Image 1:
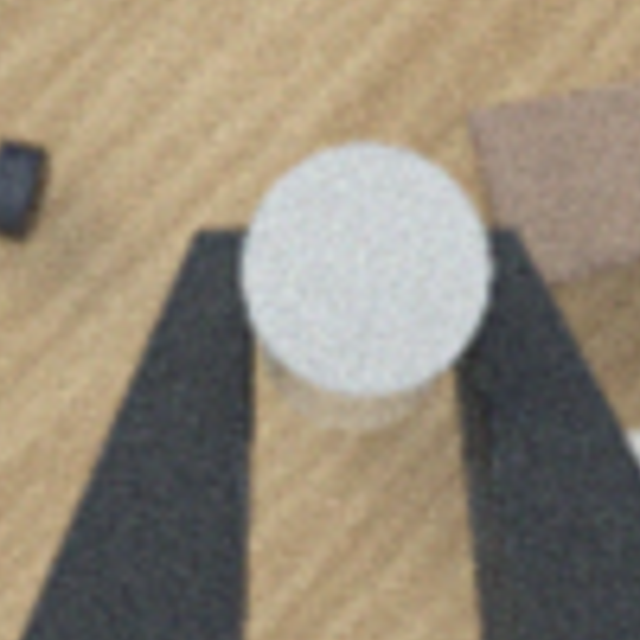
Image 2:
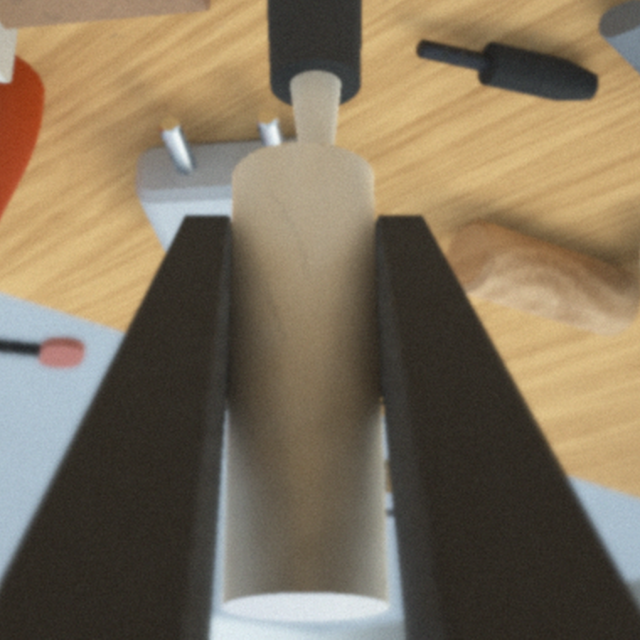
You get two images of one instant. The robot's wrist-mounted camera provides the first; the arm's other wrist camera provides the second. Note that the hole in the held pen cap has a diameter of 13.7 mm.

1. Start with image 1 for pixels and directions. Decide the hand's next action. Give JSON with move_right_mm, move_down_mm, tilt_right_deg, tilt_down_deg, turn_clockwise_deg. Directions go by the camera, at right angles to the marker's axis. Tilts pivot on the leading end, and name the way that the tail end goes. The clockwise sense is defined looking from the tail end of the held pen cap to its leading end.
{"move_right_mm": -1.8, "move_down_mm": -3.5, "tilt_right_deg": 0, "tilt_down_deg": 1, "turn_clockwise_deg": 0}
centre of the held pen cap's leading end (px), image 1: (353,332)
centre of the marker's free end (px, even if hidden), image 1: (332,296)
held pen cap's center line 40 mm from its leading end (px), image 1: (363,281)
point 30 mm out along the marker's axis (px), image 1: (335,261)
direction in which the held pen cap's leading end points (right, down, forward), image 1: [-0.03, 0.34, 0.94]
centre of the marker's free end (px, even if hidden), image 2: (316,161)
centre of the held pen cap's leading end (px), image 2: (303,175)
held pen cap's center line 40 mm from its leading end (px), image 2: (305,519)
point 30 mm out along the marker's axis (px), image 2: (320,398)
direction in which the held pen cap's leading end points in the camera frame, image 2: [0.00, -0.87, 0.49]
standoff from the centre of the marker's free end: 3.9 mm
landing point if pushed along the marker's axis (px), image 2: (302,147)
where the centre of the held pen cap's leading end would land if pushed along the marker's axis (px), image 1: (352,336)

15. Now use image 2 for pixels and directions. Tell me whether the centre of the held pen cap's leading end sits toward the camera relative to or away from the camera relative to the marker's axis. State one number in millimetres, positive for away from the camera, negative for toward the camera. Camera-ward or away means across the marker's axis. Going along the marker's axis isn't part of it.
-3.5
